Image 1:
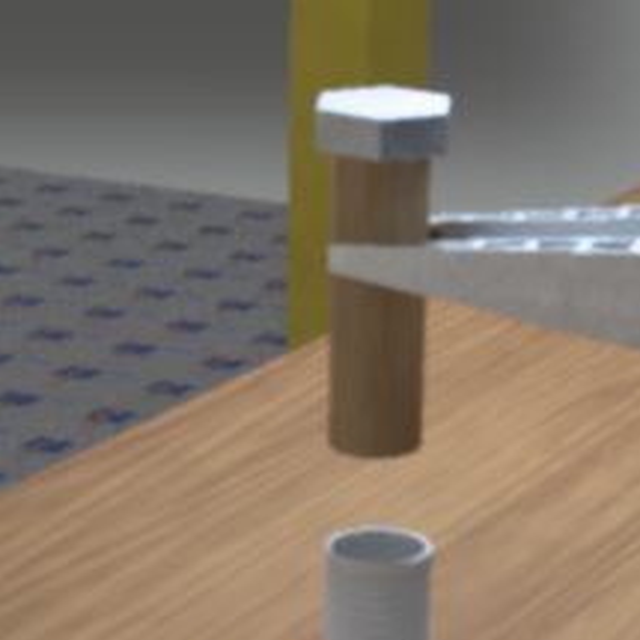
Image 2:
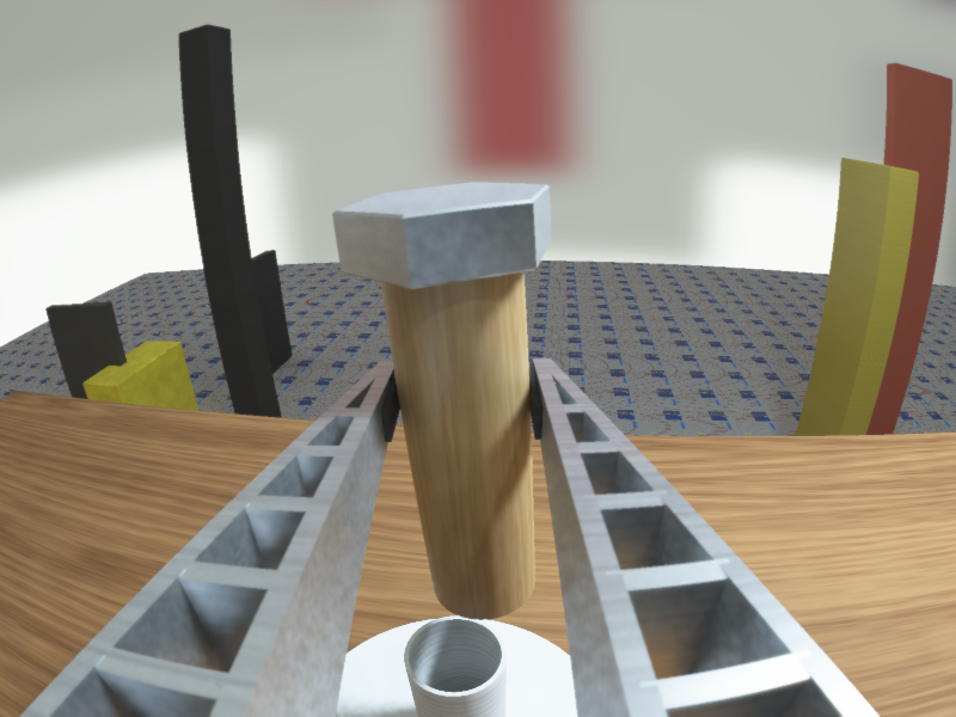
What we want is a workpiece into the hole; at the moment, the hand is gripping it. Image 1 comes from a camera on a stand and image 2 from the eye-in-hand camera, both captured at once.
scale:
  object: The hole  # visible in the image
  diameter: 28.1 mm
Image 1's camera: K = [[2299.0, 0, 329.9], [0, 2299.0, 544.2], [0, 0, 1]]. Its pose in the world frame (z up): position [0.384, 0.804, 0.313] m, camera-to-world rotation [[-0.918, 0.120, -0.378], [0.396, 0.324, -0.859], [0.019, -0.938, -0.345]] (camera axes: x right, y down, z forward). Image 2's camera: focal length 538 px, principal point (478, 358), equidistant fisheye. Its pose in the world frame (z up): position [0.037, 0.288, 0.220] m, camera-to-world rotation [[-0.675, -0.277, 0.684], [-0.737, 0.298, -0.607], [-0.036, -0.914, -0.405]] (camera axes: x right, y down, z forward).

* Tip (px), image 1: (374, 442)
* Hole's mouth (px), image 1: (378, 546)
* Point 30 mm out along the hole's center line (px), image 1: (381, 448)
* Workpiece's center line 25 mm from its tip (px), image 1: (376, 361)
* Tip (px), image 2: (484, 580)
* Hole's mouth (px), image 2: (454, 654)
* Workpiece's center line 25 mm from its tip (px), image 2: (476, 513)
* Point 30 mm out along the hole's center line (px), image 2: (447, 591)
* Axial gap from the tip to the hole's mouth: 28 mm
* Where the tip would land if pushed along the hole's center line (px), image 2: (486, 640)
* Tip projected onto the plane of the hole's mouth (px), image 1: (372, 533)

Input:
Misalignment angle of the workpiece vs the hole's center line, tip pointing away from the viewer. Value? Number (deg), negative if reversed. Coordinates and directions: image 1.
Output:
+2.6

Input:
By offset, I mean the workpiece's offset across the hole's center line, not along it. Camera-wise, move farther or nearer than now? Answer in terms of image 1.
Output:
Nearer

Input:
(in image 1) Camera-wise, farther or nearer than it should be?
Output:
Farther

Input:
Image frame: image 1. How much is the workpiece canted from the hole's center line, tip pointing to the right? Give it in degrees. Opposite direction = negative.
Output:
+0.1

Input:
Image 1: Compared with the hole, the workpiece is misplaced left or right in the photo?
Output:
Left

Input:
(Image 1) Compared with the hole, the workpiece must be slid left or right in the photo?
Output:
Right

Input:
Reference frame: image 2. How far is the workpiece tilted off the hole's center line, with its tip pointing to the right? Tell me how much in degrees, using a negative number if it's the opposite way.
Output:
+2.5

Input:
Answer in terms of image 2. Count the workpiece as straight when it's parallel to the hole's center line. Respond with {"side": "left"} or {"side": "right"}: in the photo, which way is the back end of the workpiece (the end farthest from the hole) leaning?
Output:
{"side": "left"}

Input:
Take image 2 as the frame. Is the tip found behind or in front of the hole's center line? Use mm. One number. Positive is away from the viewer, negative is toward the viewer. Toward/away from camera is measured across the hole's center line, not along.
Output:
+4

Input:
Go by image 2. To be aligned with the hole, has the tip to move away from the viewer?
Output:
No
